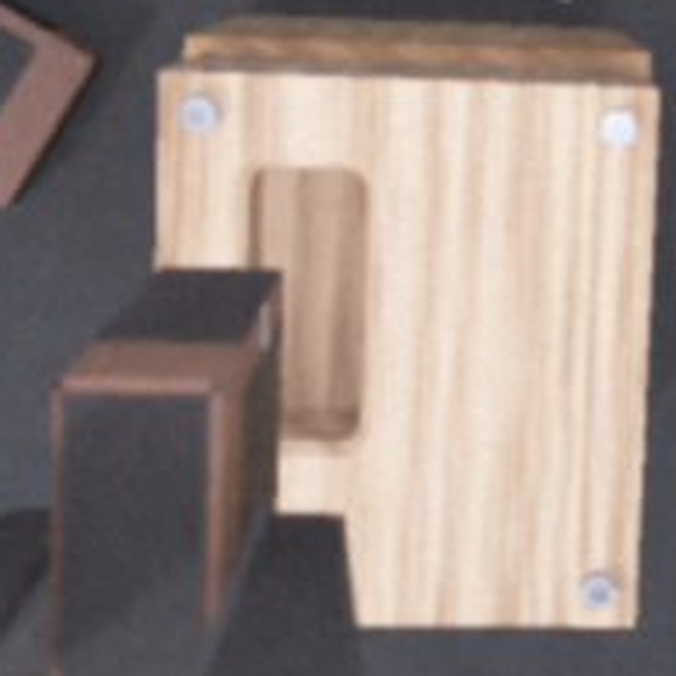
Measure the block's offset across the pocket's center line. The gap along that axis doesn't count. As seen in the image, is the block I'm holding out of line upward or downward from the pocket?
upward
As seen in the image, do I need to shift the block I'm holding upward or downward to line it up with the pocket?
downward
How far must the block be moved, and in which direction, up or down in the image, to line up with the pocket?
6.4 mm down
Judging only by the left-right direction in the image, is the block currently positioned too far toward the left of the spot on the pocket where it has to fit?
No
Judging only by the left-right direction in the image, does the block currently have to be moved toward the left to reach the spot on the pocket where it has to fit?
Yes
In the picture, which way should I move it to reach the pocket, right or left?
left
